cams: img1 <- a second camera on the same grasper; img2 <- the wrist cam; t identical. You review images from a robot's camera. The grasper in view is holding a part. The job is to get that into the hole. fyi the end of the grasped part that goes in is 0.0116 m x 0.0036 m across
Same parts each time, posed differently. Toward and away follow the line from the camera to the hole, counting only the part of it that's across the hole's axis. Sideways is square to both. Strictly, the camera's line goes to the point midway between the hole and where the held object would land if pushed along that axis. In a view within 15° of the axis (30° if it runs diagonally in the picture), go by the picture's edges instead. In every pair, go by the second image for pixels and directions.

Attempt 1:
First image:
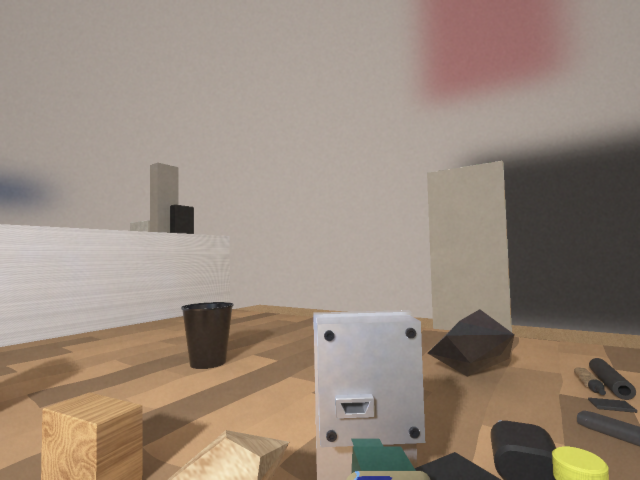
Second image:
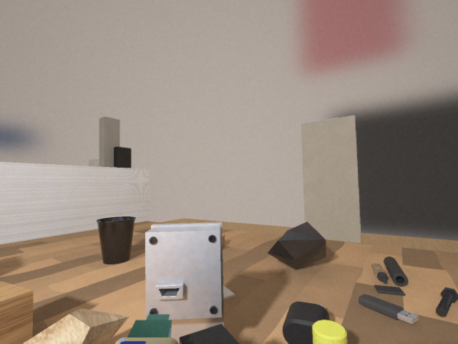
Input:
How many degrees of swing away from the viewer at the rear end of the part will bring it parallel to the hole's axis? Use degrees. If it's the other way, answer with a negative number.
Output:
2
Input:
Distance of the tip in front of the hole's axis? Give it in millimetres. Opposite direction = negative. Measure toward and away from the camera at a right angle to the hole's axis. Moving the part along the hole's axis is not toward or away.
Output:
-1.7
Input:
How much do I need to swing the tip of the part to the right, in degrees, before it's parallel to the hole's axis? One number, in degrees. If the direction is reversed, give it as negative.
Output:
3
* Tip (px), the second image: [159, 317]
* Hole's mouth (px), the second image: [169, 292]
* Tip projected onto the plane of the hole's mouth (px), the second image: [169, 295]
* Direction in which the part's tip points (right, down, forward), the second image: [-0.10, 0.05, 0.99]

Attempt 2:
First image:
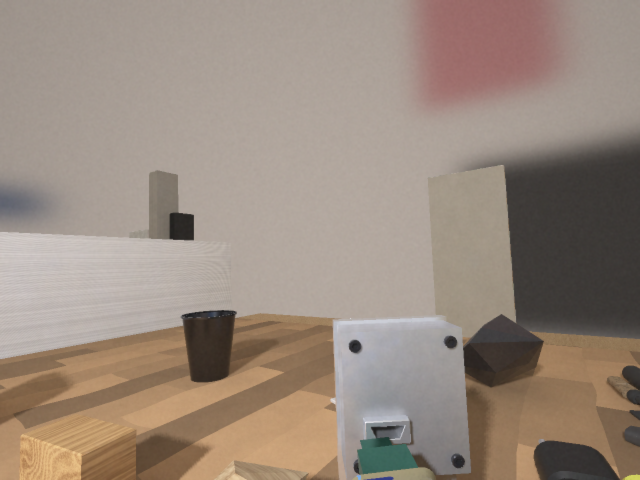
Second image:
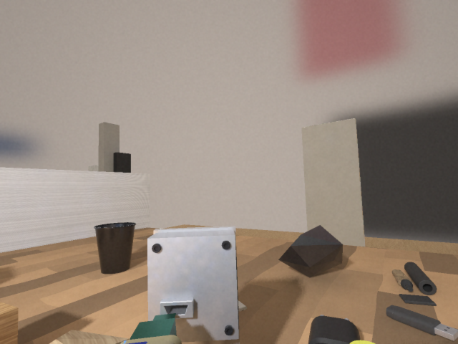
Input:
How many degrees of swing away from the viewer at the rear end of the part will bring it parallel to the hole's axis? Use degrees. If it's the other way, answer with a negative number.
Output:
-1
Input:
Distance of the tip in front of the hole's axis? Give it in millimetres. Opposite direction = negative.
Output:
-5.4
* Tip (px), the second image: [166, 317]
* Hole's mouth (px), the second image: [176, 310]
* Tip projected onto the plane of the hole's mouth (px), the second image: [166, 317]
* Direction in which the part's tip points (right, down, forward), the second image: [-0.03, 0.06, 1.00]

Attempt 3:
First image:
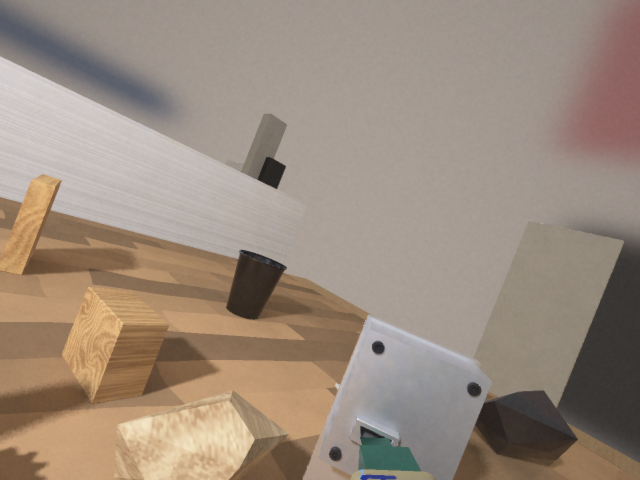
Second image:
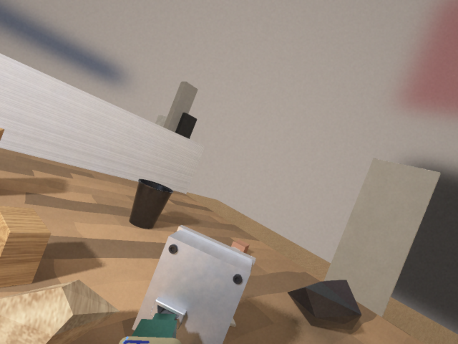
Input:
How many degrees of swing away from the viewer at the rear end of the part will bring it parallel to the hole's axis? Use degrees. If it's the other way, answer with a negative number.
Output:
6
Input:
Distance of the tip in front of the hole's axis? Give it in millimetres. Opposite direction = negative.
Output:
-0.5
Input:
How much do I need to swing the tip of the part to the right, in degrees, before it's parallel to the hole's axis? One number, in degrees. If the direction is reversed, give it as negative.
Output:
8
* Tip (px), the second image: [165, 316]
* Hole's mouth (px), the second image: [166, 314]
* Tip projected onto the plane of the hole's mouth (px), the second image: [166, 315]
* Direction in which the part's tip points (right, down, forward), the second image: [-0.04, 0.05, 1.00]
